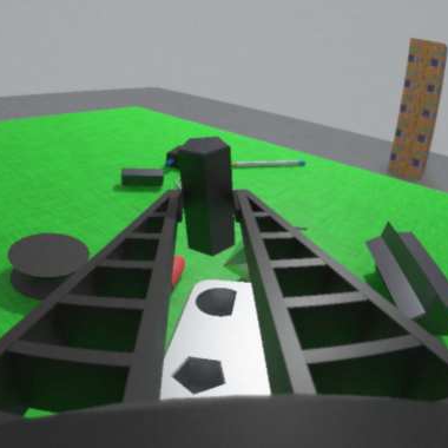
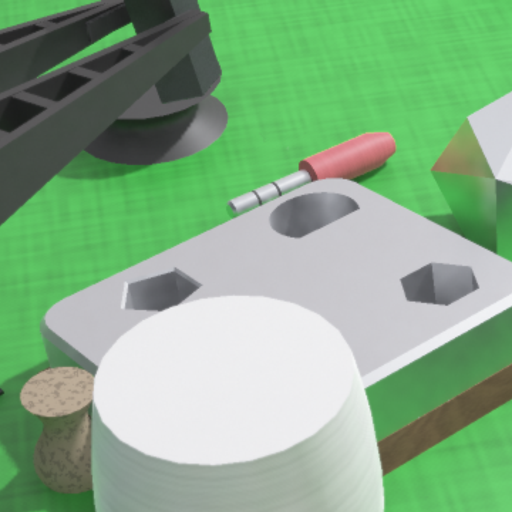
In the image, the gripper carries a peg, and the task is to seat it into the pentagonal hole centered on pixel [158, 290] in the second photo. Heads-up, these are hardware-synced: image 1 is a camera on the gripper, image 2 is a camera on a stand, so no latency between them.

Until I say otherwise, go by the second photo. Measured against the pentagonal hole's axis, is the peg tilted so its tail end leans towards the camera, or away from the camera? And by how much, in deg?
Towards, 1°

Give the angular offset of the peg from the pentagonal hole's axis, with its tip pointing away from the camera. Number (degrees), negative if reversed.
+1

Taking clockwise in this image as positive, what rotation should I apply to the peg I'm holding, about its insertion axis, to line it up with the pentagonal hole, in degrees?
+12°

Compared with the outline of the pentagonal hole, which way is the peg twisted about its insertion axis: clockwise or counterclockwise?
It's twisted counterclockwise.

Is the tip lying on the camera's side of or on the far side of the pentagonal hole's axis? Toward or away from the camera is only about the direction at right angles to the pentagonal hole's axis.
Far side

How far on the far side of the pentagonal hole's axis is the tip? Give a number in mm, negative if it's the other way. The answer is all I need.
+9.1

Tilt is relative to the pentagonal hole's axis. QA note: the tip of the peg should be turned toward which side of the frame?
Left
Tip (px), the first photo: (211, 243)
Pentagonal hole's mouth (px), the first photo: (199, 373)
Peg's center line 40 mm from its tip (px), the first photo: (204, 149)
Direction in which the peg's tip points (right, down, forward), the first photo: [0.08, 0.95, 0.32]
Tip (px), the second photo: (187, 86)
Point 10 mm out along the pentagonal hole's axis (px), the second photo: (151, 259)
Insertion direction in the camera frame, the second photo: [0.11, 0.81, 0.58]
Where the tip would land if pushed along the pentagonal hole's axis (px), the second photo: (221, 260)
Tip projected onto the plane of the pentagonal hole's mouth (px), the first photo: (210, 342)
